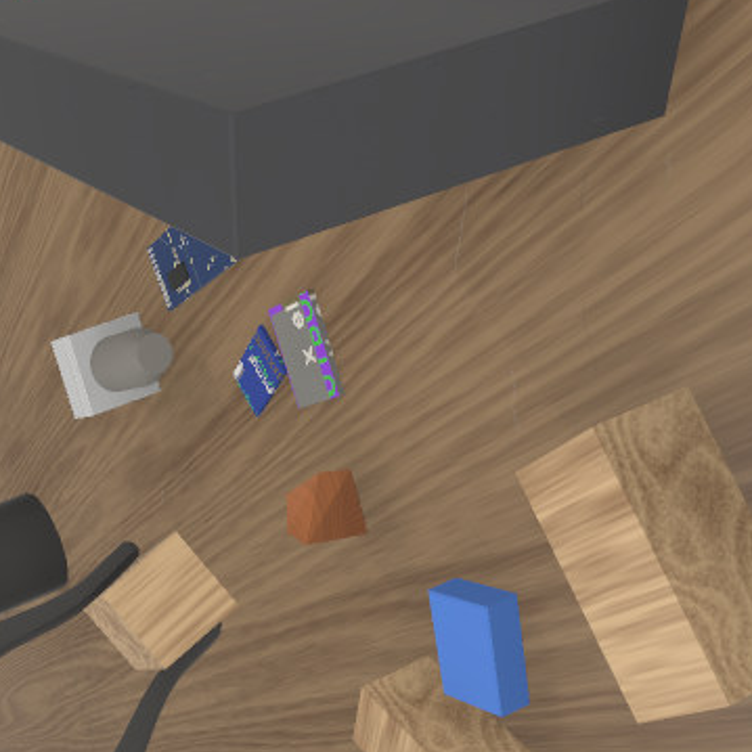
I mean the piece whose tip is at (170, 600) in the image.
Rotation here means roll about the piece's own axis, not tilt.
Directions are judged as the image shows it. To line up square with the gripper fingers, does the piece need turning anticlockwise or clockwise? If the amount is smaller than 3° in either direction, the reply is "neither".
Anticlockwise
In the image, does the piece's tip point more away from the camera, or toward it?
Toward
